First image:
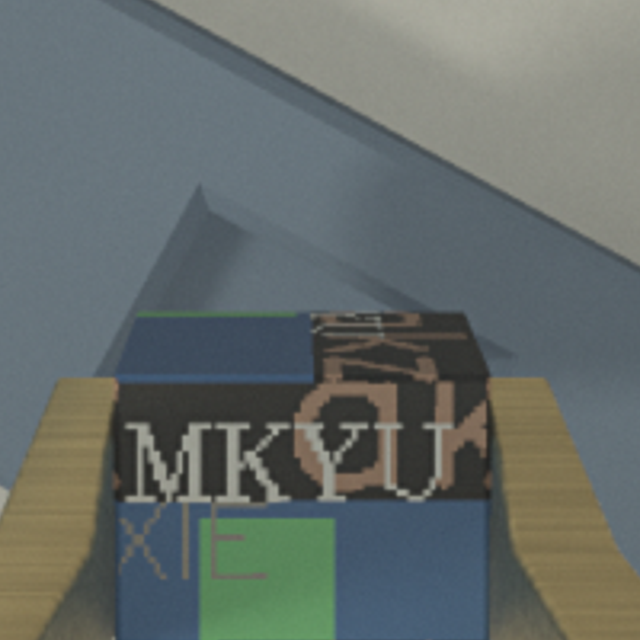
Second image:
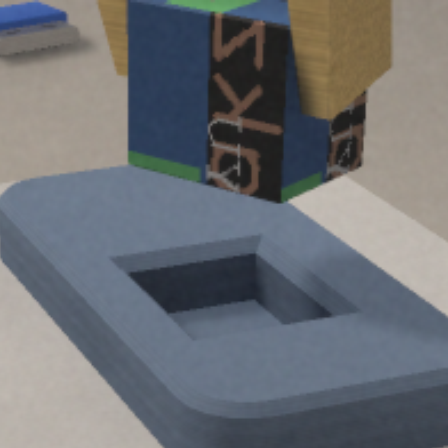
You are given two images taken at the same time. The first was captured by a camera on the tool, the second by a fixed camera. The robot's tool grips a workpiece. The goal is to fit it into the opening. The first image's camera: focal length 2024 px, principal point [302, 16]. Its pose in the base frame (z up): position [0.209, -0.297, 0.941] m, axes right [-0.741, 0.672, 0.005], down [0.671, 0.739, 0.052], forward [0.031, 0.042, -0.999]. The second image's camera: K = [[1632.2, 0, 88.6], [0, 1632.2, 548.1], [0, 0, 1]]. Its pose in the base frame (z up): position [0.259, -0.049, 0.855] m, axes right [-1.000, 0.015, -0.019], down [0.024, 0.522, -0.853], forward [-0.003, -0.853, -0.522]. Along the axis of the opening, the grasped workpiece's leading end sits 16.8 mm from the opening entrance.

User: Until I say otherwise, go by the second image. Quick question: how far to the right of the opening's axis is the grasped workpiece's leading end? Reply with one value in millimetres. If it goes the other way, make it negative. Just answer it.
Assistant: 1.4
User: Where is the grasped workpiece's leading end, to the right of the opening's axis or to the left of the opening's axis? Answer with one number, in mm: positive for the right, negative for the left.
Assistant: 1.4
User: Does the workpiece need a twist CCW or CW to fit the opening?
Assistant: It needs a 29° twist CW.
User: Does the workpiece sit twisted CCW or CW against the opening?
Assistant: It sits twisted 29° CCW.
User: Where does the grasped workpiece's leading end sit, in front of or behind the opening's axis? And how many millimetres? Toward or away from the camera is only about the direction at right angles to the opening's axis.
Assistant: behind, 0.6 mm
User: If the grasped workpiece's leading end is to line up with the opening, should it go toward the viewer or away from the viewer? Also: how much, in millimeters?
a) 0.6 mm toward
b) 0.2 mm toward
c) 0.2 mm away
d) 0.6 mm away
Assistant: a
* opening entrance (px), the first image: [291, 393]
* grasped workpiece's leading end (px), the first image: [301, 427]
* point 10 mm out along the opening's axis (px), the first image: [291, 422]
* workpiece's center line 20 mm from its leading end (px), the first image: [302, 501]
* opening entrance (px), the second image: [230, 283]
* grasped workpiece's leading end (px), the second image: [244, 167]
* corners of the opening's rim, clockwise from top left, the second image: [126, 260], [256, 240], [342, 308], [201, 332]
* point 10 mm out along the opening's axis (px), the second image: [232, 216]
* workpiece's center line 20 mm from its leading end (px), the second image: [248, 18]
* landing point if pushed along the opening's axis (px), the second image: [240, 282]
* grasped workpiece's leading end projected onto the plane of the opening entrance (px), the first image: [300, 378]
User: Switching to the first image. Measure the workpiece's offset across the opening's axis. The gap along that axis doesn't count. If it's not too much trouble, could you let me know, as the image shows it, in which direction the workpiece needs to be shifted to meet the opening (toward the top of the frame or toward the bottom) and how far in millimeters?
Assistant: Toward the bottom of the frame, 1.3 mm
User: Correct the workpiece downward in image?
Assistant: Yes
